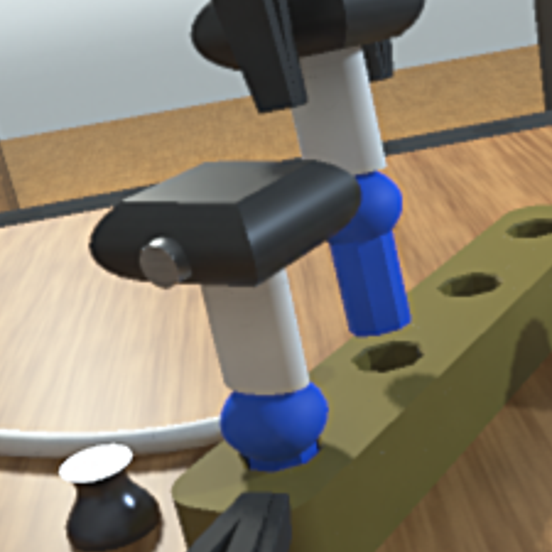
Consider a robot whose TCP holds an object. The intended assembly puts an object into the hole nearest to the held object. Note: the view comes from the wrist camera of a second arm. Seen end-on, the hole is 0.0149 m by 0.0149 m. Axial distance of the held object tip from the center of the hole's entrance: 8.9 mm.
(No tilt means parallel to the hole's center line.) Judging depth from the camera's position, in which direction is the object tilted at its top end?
Away from the camera's position
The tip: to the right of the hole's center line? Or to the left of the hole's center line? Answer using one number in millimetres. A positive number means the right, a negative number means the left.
-0.6
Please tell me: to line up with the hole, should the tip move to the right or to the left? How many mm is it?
Right, 0.6 mm
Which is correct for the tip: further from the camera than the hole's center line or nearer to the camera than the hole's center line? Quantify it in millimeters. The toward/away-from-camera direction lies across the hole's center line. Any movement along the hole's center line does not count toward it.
Nearer, 4.6 mm
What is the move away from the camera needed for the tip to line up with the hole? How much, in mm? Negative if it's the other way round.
4.6
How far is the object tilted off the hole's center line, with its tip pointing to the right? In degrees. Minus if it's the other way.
2
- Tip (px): (380, 327)
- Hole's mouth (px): (388, 356)
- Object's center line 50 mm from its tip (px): (329, 96)
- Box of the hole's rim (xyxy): [354, 341, 422, 371]
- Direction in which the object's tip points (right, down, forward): [0.20, 0.94, 0.29]
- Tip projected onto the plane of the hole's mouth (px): (387, 364)
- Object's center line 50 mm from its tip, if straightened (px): (339, 98)
